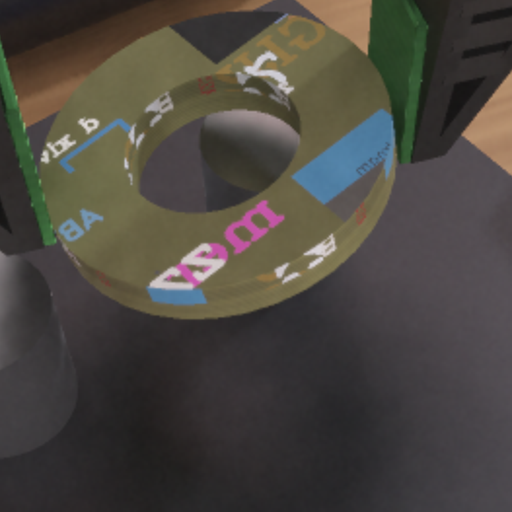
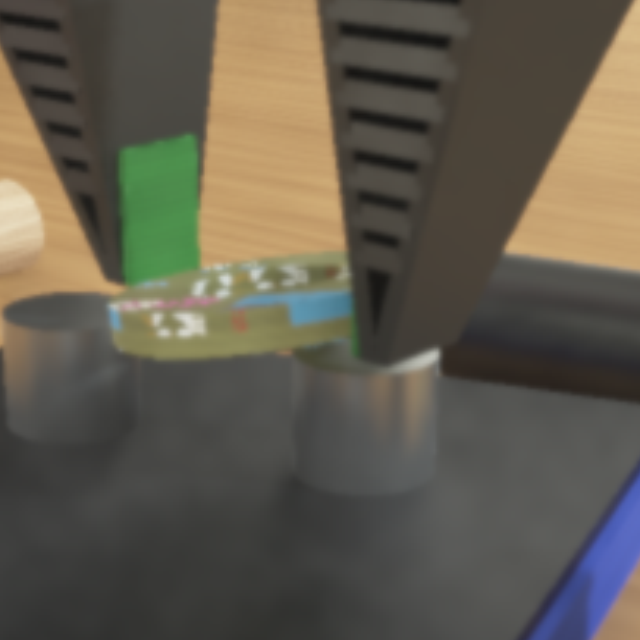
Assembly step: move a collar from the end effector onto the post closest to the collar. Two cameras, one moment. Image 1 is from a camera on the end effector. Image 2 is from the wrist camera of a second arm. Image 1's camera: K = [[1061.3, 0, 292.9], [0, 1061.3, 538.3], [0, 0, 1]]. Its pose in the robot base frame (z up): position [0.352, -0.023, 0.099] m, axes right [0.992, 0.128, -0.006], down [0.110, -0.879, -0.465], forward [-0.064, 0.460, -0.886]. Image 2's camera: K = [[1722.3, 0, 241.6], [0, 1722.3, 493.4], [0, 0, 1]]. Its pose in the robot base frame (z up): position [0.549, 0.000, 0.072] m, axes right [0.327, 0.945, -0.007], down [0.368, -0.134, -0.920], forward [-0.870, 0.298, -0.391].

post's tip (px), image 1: [275, 137]
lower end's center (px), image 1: [222, 176]
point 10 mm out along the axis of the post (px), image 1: [273, 75]
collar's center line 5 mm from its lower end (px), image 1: [213, 147]
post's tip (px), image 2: [365, 351]
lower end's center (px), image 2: [271, 322]
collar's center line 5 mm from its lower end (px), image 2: [267, 287]
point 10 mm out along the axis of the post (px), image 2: [366, 283]
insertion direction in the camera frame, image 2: [0.01, 0.92, 0.39]
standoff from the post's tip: 4.1 mm
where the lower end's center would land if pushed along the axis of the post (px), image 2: [271, 350]
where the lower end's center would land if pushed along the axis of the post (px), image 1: [224, 199]
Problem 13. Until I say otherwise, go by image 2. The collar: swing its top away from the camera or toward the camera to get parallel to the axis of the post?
toward
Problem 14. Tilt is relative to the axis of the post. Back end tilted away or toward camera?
away
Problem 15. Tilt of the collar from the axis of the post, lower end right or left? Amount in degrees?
right, 8°
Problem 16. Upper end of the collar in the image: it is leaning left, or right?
left
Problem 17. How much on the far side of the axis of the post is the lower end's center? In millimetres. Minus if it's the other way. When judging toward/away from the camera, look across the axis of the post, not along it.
0.1
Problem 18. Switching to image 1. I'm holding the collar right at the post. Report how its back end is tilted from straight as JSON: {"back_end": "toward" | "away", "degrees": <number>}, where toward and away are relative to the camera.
{"back_end": "toward", "degrees": 3}
